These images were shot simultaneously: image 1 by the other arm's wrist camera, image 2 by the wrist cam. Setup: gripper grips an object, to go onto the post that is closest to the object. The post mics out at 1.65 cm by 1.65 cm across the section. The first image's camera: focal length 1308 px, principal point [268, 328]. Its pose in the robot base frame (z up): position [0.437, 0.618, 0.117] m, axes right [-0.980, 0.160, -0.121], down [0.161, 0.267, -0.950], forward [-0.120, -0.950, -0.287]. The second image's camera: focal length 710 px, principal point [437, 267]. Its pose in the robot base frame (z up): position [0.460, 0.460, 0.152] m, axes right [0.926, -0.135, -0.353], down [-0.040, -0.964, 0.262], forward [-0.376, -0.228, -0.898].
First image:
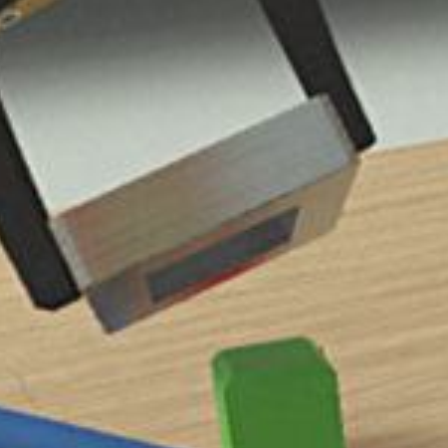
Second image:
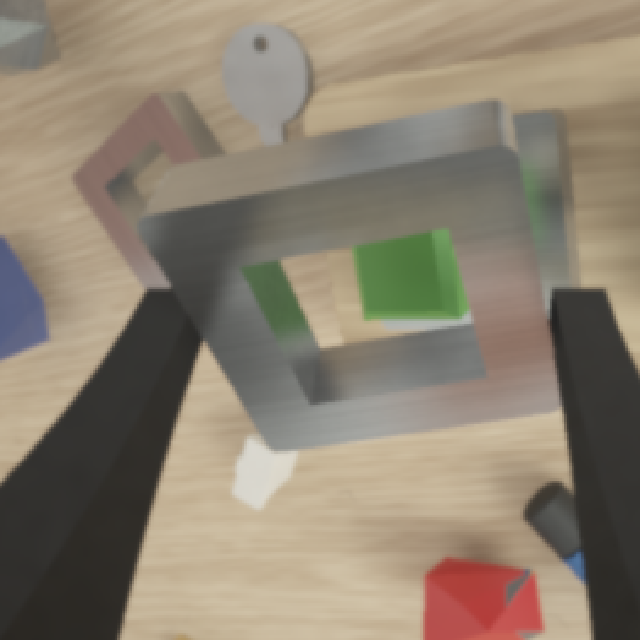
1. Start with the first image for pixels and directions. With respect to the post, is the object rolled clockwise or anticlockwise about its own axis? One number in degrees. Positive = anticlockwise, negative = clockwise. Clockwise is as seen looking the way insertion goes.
0.4
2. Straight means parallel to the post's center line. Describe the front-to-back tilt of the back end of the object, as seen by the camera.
Leaning away from the camera
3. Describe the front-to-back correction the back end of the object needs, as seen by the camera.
Leaning toward the camera
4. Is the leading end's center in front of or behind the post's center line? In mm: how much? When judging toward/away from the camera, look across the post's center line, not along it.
5 mm in front
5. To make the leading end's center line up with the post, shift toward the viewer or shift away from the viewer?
Away
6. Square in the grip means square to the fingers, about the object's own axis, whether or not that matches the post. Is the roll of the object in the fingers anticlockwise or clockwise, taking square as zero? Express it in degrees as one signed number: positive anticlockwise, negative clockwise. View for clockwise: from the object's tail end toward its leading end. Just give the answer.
12.8
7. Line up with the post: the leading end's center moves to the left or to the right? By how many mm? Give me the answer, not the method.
5 mm right
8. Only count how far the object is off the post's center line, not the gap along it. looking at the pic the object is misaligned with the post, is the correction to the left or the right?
to the right
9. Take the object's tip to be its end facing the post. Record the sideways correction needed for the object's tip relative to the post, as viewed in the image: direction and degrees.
Left, 18.3°
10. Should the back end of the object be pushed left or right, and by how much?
Right, 18.3°
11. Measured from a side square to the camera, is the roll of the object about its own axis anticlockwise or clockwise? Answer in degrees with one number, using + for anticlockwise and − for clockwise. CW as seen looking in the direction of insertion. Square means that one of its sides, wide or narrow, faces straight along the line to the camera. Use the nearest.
5.6
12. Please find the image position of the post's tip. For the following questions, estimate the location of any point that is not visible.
[269, 354]
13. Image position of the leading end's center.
[222, 257]
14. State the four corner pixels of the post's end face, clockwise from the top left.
[221, 349], [303, 335], [320, 359], [232, 374]
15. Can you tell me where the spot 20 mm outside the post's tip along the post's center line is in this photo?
[252, 222]
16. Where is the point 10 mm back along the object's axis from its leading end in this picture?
[192, 194]
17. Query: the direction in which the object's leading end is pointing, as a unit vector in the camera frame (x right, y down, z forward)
[0.44, 0.89, -0.12]
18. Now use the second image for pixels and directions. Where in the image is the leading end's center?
[377, 270]
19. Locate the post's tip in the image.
[398, 271]
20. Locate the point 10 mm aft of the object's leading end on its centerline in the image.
[371, 325]
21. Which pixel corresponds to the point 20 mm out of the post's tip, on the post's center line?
[333, 314]
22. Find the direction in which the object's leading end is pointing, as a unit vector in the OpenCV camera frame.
[0.00, -0.62, 0.78]
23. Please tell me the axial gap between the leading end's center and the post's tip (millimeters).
17
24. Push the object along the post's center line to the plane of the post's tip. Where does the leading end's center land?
[426, 239]
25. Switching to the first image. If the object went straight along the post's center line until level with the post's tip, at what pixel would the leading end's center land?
[238, 369]
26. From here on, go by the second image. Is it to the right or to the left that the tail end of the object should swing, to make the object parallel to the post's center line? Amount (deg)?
19.1 degrees left
